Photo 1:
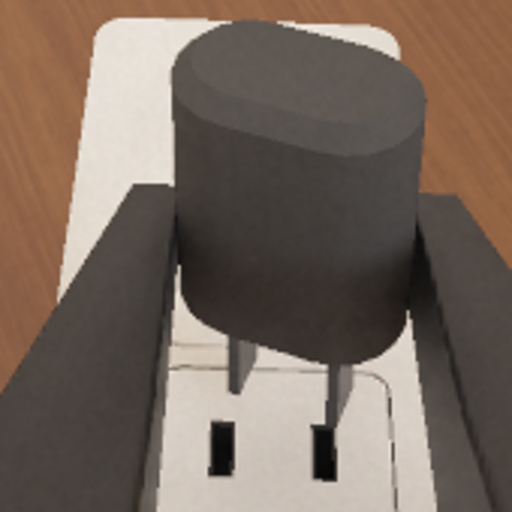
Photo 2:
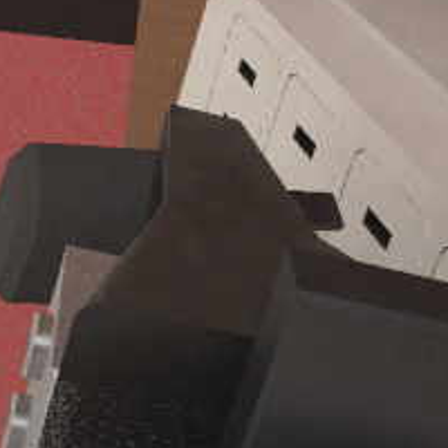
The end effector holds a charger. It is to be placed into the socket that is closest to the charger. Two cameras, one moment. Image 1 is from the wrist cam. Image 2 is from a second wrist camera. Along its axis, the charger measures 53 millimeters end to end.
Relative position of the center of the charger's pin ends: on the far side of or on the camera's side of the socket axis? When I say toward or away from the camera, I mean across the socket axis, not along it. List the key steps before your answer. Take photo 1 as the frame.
Photo 1: tip at (290, 392), socket at (273, 450)
Photo 2: tip at (322, 235), socket at (364, 262)
Let g be the gap along the axis, d the offset away from photo 1's camera, and s the offset to the right in photo 1
s ≈ 1.6 mm
In photo 1 it looks 7.0 mm out along the axis: 0.55 g + 0.84 d - 0.01 s = 7.0
In photo 2 it looks 6.5 mm out along the axis: 0.83 g + 0.43 d - 0.34 s = 6.5
Solving: g = 6.3 mm, d = 4.2 mm
Answer: far side

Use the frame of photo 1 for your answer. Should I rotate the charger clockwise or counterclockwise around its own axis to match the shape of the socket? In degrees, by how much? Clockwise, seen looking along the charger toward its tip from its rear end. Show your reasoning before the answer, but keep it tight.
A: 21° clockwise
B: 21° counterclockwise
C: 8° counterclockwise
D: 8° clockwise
Across its tip, its midline runs from (237, 374) to (344, 409)
Matched to the socket, that would run from (233, 391) to (347, 392)
So it's rolled about 21° clockwise
Answer: B

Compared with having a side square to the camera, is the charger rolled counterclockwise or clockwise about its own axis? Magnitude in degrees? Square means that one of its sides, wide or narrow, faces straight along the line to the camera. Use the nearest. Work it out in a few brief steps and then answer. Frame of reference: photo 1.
Across its tip, its midline runs from (237, 374) to (344, 409)
Square to the camera, that would run from (233, 390) to (347, 394)
So it's rolled about 19° clockwise
Answer: clockwise, 19°

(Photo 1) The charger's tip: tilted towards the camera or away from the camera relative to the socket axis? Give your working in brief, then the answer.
If it were straight, the charger would be seen about 35° from end-on
It's seen about 37° from end-on
Its rear end leans 37 - 35 = 2° away from the camera, so its tip points towards the camera
Answer: towards

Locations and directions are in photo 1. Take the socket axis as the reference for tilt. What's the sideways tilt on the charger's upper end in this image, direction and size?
Left, 2°

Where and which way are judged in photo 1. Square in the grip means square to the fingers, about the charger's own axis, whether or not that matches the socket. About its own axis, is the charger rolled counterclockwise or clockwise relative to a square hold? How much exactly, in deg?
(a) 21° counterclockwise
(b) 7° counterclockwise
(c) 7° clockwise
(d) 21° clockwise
d

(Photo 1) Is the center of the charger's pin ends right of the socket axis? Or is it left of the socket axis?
right

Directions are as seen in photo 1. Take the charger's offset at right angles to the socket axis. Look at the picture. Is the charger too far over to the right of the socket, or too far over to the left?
right
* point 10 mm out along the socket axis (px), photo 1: (276, 402)
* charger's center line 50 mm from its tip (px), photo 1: (297, 89)
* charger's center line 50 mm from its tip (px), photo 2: (20, 223)
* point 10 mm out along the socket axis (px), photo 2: (310, 259)
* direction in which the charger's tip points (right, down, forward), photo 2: [0.94, 0.11, 0.32]
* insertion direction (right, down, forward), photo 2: [0.92, 0.12, 0.36]
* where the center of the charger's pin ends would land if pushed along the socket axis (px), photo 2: (356, 236)
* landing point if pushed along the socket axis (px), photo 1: (288, 422)

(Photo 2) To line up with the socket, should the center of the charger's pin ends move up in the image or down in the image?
down

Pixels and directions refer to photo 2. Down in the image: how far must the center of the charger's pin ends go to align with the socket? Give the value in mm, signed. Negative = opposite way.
+3.9

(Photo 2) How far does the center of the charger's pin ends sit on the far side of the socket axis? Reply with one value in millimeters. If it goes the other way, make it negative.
+2.4

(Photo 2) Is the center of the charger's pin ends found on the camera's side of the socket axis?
no
